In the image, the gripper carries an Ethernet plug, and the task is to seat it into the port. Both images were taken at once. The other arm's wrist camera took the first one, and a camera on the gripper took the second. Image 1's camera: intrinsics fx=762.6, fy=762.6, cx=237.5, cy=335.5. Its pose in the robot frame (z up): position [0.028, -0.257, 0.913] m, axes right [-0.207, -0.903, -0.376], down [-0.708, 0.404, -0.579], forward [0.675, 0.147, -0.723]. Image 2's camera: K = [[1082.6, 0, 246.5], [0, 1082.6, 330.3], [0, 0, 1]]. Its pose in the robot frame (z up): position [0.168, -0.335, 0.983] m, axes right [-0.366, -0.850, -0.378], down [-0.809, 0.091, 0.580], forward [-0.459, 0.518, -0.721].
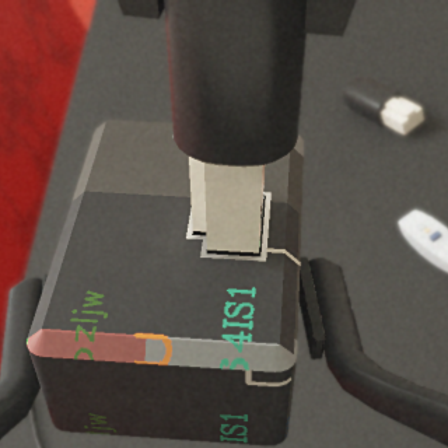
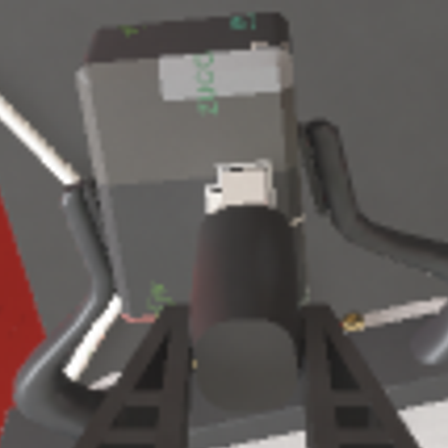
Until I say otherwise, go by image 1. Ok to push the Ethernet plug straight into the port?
Yes. It's lined up and straight, so push it straight in.
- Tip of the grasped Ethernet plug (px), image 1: (236, 221)
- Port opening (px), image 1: (237, 223)
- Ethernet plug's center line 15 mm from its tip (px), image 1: (237, 125)
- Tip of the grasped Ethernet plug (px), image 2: (247, 203)
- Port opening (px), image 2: (247, 201)
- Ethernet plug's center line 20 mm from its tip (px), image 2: (246, 269)
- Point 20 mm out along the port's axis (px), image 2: (247, 267)
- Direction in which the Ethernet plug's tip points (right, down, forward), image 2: [0.00, -0.57, 0.82]
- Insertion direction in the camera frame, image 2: [0.00, -0.56, 0.83]
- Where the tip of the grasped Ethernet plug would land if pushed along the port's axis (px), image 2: (247, 202)
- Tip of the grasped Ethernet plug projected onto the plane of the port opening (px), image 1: (236, 223)
